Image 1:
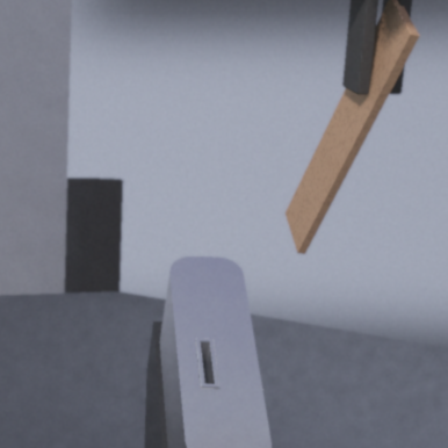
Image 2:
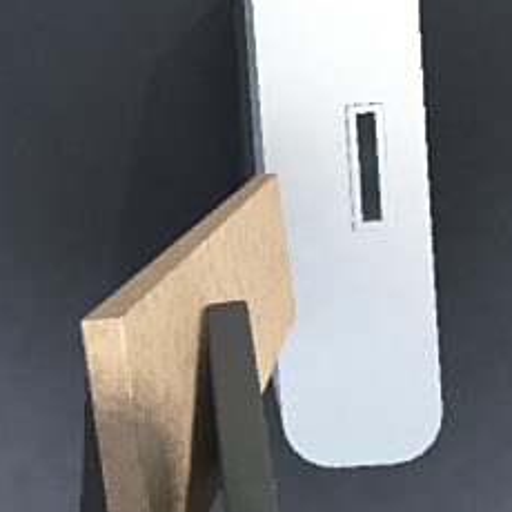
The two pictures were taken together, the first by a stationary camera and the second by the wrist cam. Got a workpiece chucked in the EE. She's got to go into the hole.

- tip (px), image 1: (294,233)
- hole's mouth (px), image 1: (207,361)
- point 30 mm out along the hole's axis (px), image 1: (218,309)
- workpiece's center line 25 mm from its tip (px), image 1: (322,177)
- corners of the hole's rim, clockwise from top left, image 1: (200,341), (209,341), (214,383), (205,383)
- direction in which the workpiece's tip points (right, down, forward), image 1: [-0.22, 0.70, 0.68]
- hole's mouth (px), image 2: (369,167)
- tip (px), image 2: (277,245)
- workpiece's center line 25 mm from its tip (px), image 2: (251,282)
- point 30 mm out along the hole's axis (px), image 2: (394,181)
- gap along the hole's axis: 65 mm
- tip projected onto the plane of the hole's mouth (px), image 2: (256,195)
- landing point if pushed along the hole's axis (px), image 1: (262,355)
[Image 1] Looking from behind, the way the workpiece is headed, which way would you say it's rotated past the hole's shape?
Counterclockwise.
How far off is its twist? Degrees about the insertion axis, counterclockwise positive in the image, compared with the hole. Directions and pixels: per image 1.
+4
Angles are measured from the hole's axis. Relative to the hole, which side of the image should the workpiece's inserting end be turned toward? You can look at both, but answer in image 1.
Right
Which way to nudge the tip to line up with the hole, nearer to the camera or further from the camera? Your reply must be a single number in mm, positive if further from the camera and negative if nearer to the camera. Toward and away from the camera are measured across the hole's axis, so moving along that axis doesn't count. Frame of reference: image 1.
-10
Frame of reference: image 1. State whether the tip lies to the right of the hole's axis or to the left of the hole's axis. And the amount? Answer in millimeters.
20 mm right
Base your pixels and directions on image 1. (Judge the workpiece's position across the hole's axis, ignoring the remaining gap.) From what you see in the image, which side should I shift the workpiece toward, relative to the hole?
The left
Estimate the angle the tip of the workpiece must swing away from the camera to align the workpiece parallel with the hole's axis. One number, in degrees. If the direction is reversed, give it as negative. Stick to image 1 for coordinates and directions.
4
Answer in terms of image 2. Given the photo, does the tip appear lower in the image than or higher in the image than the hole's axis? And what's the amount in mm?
6 mm lower
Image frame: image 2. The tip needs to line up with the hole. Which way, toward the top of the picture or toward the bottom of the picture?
up
